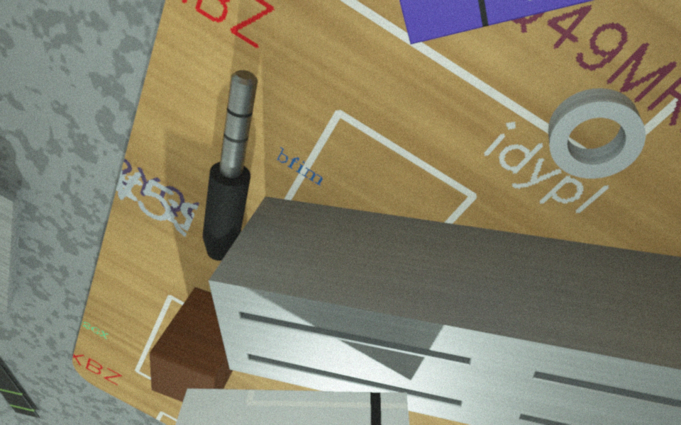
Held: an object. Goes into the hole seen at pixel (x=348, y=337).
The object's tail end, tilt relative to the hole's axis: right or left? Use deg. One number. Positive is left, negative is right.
-12.1
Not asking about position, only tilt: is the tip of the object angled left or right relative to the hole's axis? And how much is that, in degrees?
left, 12.1 degrees
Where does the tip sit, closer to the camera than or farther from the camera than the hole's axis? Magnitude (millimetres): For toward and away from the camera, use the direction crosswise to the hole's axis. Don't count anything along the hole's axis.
farther, 17.1 mm
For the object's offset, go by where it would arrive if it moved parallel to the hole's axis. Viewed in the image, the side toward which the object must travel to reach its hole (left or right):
Right
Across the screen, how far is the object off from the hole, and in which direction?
7.5 mm to the left
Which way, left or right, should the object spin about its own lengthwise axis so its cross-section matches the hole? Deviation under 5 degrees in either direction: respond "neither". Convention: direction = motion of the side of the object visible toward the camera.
neither
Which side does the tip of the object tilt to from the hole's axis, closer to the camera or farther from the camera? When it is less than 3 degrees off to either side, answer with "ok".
farther
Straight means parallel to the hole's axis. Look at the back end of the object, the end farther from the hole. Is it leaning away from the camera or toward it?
Toward it
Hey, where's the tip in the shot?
(296, 391)
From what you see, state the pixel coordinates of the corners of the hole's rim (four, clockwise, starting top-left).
(239, 312), (469, 358), (468, 365), (241, 318)
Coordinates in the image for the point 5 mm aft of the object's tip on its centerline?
(293, 409)
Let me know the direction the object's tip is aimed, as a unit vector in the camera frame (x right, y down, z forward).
[0.04, -0.58, 0.82]
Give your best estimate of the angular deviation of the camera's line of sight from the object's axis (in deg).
54.9 degrees
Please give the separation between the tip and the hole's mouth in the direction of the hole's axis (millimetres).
7.6 mm
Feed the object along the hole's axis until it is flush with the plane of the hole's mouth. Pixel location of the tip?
(306, 366)
